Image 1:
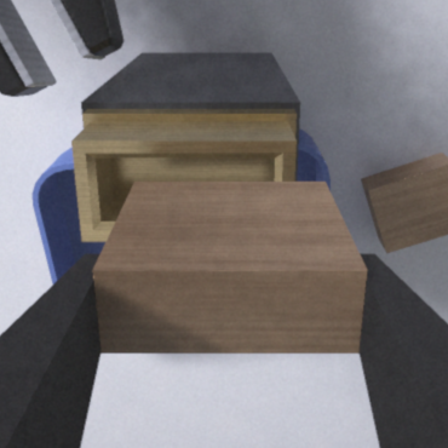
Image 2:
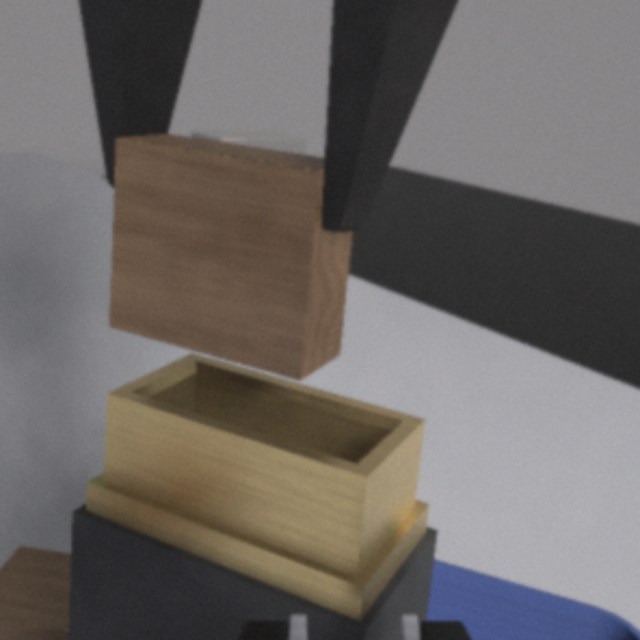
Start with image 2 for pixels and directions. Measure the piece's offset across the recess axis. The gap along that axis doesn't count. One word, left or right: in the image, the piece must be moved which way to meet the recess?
right

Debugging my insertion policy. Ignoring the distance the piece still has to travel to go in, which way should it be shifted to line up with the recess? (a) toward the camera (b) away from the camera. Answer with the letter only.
a
